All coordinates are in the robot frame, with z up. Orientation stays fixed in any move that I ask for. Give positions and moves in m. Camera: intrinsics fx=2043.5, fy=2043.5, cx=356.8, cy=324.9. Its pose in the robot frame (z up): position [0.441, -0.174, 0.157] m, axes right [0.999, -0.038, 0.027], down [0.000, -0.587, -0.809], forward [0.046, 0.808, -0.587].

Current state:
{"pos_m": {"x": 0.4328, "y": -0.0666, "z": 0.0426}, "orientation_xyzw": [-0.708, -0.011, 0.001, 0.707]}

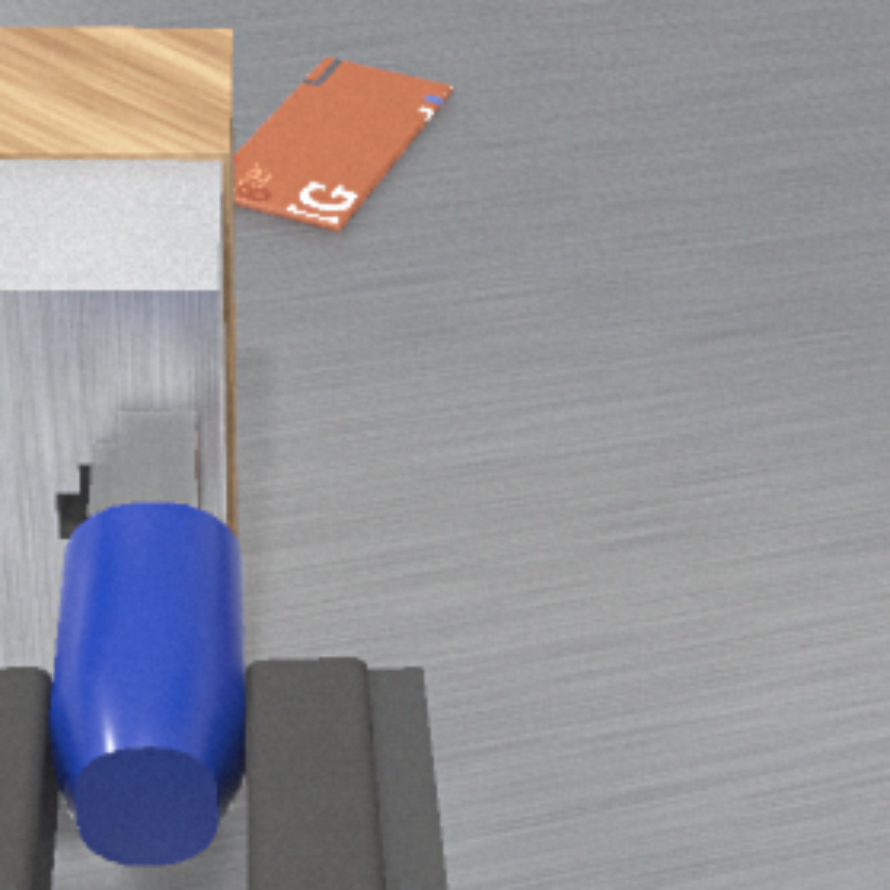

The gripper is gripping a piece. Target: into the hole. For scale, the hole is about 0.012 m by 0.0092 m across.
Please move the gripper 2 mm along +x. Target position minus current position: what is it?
{"x": 0.0020, "y": 0.0000, "z": 0.0000}

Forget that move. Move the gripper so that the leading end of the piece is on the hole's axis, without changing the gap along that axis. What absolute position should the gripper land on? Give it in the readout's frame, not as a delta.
{"x": 0.4293, "y": -0.0666, "z": 0.0362}
